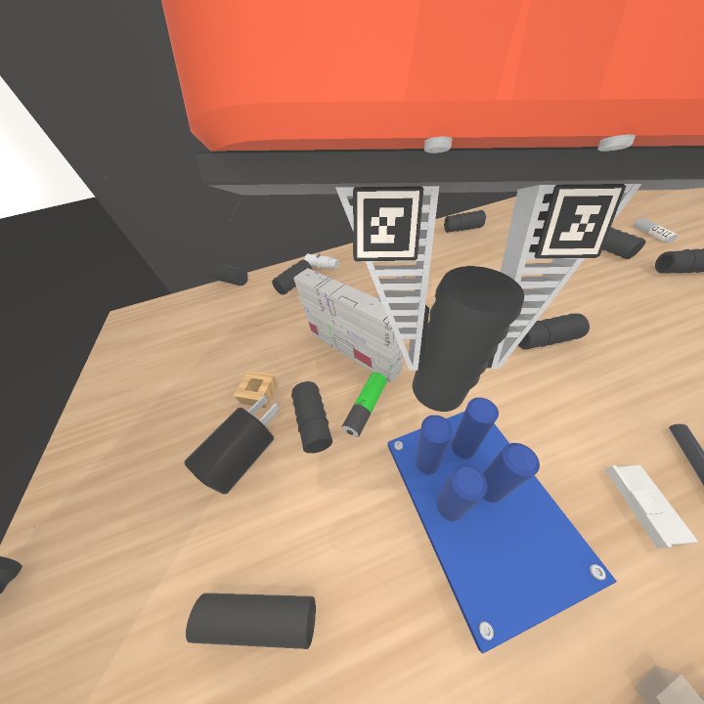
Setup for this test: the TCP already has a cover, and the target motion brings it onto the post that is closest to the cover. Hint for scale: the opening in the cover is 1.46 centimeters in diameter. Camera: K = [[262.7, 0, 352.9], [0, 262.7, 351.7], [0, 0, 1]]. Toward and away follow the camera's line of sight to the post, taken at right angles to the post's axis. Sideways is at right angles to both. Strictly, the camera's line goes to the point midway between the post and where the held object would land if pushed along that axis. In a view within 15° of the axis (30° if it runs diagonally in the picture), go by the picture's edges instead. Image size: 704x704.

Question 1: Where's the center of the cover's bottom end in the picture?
[437, 389]
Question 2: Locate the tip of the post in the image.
[437, 426]
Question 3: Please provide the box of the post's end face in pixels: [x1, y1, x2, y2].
[425, 416, 448, 437]
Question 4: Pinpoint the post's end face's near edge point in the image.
[434, 436]
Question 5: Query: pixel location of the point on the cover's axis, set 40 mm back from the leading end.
[471, 311]
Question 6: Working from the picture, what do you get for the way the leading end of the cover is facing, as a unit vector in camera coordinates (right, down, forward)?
[0.01, 0.66, 0.76]
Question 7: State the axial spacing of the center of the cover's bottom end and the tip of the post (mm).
29.5 mm
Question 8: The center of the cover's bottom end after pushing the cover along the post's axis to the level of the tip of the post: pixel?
[430, 422]
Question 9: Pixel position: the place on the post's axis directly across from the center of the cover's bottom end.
[446, 393]
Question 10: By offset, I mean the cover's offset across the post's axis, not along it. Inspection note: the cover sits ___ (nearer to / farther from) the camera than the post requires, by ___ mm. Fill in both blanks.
Farther from, 1.1 mm
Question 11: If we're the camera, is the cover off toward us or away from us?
away from us
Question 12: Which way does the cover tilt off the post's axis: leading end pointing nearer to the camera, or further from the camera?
nearer
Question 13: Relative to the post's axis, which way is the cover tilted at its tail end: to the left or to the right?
right
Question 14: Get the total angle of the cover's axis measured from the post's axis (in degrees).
6°
